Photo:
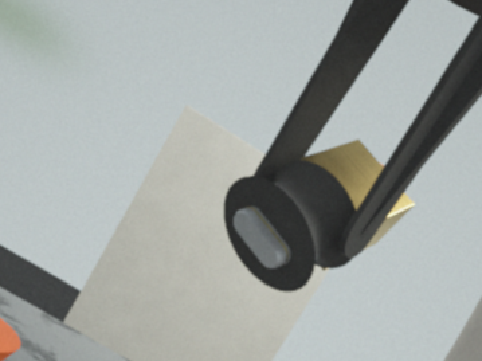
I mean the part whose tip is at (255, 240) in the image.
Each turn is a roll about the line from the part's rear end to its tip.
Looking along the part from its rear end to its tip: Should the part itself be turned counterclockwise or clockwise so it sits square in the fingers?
Clockwise
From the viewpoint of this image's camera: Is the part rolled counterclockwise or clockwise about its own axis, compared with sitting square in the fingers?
Clockwise
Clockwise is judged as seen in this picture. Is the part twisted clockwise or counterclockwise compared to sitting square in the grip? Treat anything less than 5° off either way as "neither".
Clockwise
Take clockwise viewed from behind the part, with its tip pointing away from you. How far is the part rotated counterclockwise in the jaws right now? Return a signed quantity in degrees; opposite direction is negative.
23
